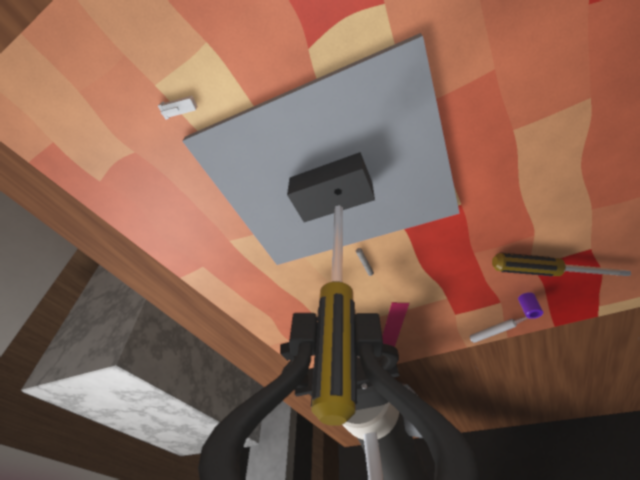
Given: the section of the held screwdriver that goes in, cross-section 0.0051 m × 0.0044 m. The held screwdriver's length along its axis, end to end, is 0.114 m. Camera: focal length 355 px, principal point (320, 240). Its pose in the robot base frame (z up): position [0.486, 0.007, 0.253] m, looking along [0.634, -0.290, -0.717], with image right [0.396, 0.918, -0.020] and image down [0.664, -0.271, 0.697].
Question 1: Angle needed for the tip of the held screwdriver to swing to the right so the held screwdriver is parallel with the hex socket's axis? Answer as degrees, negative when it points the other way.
-2
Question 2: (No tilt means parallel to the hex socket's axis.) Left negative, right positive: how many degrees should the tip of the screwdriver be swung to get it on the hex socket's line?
-2°
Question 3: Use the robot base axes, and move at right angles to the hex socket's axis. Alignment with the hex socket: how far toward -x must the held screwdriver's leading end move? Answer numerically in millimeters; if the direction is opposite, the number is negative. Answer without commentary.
-4
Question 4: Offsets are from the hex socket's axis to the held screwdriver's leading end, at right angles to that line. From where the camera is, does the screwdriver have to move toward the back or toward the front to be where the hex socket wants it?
back
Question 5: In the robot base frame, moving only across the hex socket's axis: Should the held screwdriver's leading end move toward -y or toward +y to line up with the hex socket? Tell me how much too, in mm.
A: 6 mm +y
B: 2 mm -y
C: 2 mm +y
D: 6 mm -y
B
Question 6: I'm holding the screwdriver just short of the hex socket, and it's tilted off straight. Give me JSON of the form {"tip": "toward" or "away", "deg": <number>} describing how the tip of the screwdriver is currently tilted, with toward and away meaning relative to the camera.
{"tip": "away", "deg": 2}
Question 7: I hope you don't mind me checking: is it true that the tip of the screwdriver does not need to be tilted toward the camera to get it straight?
No
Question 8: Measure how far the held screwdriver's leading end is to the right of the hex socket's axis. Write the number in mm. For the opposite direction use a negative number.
0
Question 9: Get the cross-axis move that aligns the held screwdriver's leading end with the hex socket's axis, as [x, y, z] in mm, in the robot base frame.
[4.4, -1.8, 0.0]
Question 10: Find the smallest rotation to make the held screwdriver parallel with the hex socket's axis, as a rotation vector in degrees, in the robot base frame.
[-1, 2, 0]
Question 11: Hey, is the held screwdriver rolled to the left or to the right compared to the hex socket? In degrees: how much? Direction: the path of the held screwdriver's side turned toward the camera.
Can't tell exactly from this view: somewhere between 0 deg and 35 deg right. I'd look again from closer, or from another side.
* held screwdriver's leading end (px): (338, 208)
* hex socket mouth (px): (338, 191)
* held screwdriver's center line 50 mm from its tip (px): (337, 274)
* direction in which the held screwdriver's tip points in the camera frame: [0.06, -0.67, 0.74]
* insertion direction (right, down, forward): [0.02, -0.70, 0.72]
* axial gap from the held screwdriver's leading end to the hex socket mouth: 22 mm
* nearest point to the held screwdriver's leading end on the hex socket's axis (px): (338, 214)
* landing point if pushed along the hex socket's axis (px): (338, 185)
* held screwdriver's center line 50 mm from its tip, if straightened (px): (340, 276)
